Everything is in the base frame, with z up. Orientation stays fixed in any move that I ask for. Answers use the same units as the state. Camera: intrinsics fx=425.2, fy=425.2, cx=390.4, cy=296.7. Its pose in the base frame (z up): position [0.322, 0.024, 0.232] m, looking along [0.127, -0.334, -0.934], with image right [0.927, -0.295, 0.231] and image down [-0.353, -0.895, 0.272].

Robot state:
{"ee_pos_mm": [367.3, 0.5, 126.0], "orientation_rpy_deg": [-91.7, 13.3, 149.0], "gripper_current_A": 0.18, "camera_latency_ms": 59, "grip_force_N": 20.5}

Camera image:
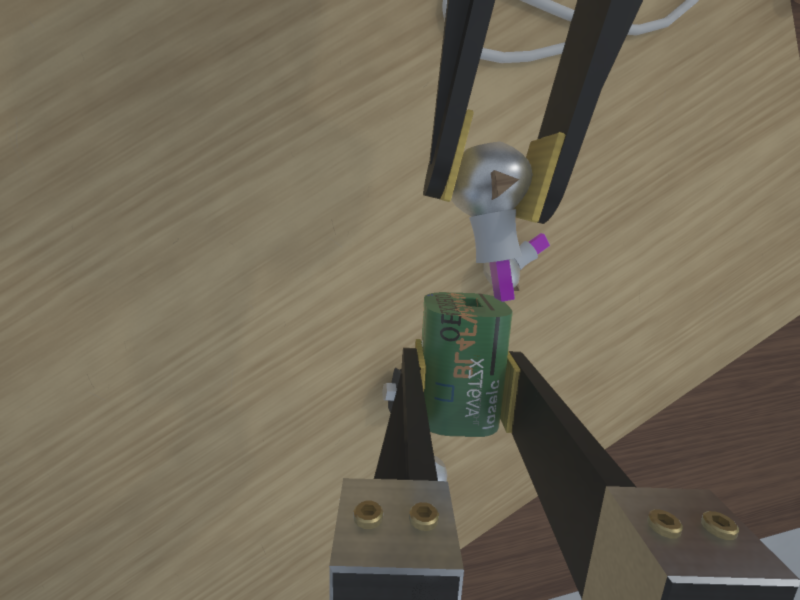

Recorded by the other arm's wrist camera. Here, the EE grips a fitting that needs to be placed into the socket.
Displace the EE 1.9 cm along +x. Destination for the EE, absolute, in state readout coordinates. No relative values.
[386.3, 0.5, 126.0]
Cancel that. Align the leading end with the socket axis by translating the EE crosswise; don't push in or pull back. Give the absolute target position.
[363.9, 1.6, 113.1]
